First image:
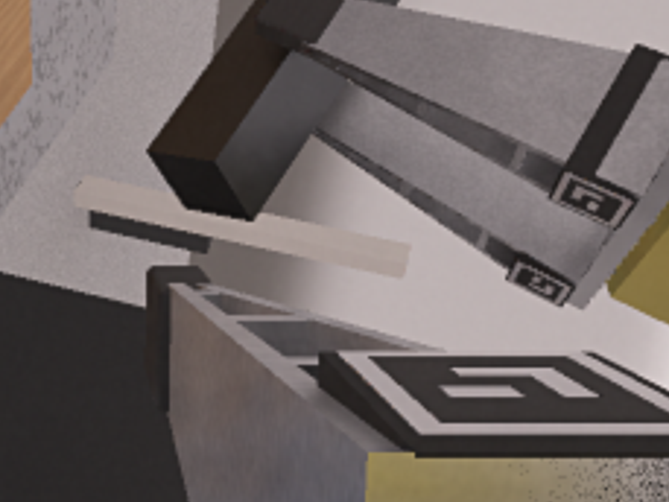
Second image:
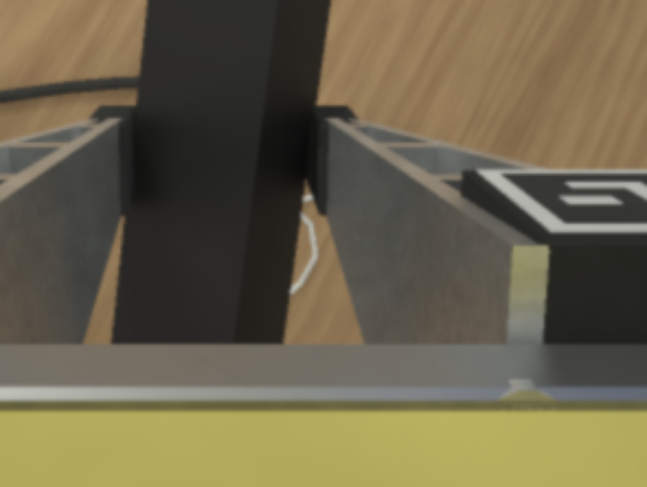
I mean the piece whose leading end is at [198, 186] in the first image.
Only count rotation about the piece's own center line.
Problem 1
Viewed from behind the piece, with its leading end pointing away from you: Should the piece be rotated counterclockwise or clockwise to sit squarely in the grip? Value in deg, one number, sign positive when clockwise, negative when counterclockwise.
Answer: -27.9

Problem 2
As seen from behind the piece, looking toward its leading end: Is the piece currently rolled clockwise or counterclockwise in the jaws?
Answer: clockwise

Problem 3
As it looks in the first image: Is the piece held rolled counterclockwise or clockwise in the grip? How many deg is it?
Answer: counterclockwise, 27.9°

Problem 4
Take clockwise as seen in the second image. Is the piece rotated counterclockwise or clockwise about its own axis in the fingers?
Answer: clockwise
